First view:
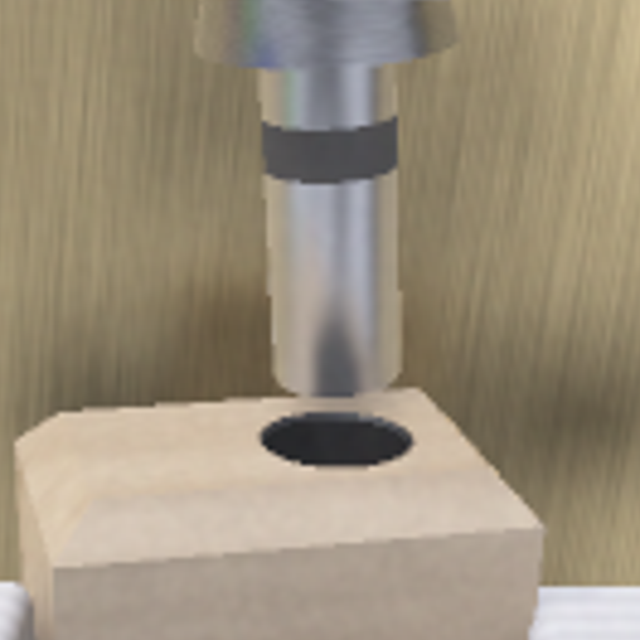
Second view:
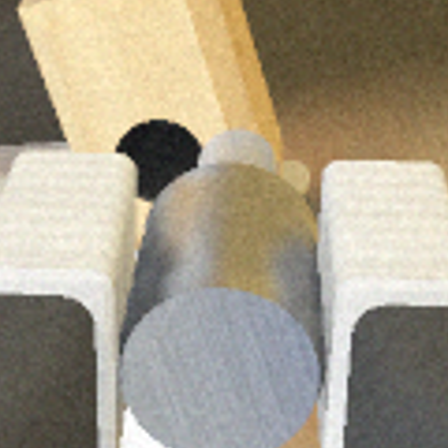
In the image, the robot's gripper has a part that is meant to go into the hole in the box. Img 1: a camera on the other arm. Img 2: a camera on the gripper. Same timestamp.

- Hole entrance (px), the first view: (336, 438)
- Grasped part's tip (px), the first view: (337, 376)
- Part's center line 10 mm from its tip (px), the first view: (331, 198)
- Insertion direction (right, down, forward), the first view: [-0.02, 0.87, 0.50]
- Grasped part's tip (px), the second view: (238, 165)
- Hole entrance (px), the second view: (159, 162)
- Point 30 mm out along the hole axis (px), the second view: (133, 333)
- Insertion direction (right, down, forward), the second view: [0.01, -0.46, 0.89]
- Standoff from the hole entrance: 1.0 mm
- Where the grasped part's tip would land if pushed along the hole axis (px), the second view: (238, 160)
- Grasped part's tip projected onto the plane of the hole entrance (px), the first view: (336, 392)
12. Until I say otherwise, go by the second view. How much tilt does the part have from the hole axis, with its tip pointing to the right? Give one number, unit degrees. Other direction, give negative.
1
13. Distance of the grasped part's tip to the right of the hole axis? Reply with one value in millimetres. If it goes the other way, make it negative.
7.0
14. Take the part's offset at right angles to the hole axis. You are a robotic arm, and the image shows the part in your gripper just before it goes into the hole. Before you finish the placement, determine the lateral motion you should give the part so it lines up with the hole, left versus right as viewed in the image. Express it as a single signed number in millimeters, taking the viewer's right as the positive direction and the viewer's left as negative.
-7.0 mm
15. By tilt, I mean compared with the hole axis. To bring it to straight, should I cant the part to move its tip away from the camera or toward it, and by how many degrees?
Tip toward the camera, 3°
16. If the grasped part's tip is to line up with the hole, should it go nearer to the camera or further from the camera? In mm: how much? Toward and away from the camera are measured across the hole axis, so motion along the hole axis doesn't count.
0.8 mm further
